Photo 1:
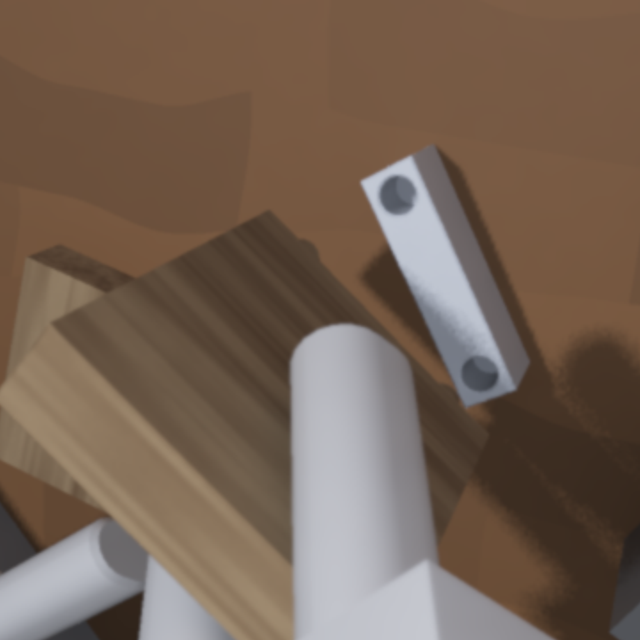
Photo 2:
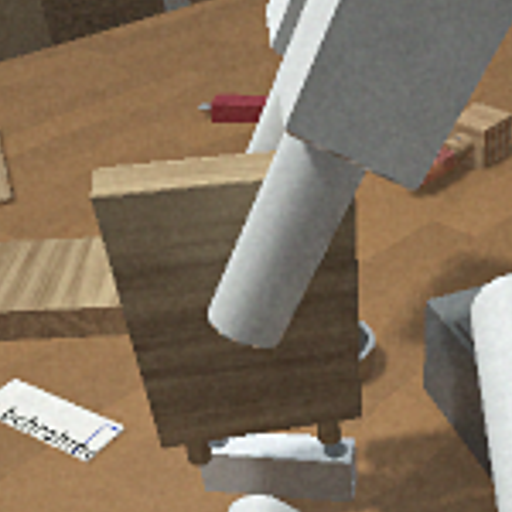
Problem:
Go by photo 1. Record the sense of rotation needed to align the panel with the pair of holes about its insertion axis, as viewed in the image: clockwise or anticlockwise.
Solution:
clockwise

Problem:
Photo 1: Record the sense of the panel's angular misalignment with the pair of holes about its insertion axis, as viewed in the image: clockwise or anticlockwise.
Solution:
anticlockwise

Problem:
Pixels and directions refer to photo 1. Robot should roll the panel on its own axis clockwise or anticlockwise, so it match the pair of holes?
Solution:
clockwise

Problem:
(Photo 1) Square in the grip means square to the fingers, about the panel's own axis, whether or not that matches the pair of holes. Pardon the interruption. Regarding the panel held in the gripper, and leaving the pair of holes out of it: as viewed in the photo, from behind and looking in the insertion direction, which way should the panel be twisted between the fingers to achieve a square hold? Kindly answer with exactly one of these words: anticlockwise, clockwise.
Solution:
clockwise

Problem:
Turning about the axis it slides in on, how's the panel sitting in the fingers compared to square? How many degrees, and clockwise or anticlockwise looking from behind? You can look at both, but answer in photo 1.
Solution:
4 degrees anticlockwise

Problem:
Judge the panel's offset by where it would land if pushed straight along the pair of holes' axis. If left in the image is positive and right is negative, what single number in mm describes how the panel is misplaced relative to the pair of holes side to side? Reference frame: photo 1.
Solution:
+9.4 mm

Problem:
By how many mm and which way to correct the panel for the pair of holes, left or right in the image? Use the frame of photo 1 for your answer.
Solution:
9.4 mm right

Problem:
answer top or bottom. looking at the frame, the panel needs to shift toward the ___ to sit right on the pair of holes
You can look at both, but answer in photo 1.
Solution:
top
